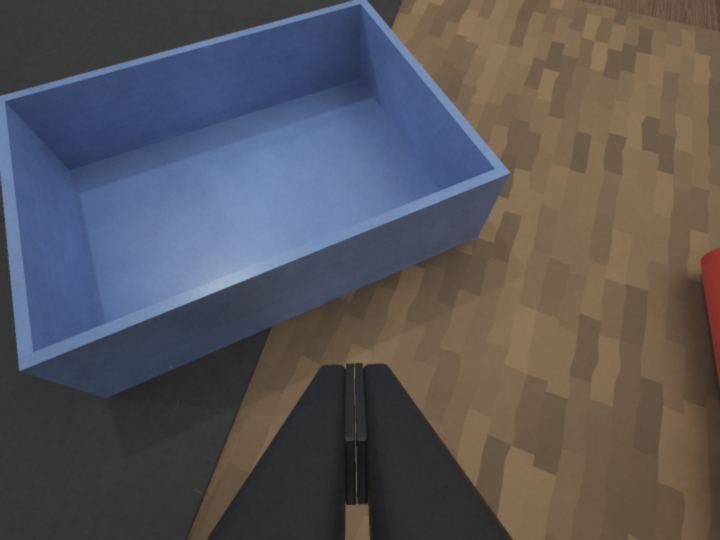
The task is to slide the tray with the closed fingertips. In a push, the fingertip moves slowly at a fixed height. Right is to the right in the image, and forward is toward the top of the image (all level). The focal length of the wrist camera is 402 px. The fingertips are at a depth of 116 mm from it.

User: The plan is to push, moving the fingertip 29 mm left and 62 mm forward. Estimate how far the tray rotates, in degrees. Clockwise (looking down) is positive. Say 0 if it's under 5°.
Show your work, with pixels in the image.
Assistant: The push goes from (354, 389) to (276, 212).
In the image, it goes mostly up.
The center of mass is at (255, 182). Projected to the push's height, it's at (241, 142).
The push's line passes through the center of mass.
Pushing up, through the center of mass, slides it with almost no turn.
Answer: 0

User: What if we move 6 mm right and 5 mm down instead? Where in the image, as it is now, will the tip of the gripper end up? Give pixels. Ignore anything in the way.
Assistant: (374, 392)

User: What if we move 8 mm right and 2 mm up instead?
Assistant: (381, 387)

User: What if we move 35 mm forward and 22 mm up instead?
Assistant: (355, 246)
